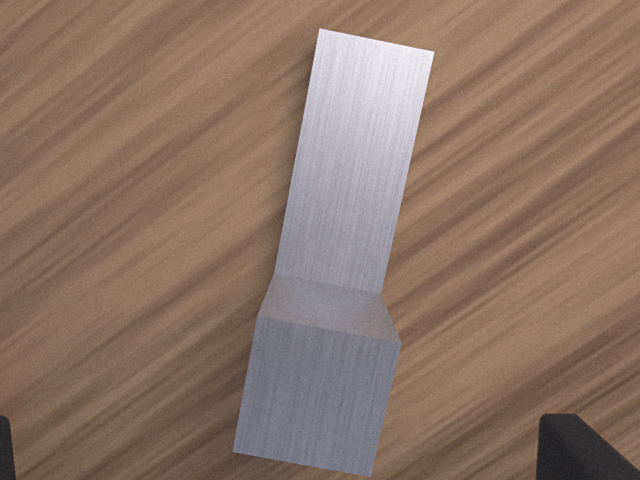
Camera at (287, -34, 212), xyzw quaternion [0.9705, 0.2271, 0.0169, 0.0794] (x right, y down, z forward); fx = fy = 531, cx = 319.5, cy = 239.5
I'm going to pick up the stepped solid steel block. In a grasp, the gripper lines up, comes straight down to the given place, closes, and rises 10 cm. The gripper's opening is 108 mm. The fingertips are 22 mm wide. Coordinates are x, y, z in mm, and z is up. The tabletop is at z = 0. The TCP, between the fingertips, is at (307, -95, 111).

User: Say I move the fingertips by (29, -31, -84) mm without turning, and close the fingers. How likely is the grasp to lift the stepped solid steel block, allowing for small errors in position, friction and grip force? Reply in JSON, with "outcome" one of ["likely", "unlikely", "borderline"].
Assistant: {"outcome": "unlikely"}

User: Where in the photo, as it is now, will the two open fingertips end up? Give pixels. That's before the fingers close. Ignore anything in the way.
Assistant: (183, 434) and (471, 433)

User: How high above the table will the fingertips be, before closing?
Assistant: 27 mm

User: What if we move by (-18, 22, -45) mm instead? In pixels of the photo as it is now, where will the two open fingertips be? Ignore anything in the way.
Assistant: (74, 283) and (456, 281)

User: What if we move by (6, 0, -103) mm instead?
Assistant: (175, 321) and (446, 319)

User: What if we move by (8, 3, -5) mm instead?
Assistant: (68, 453) and (568, 452)
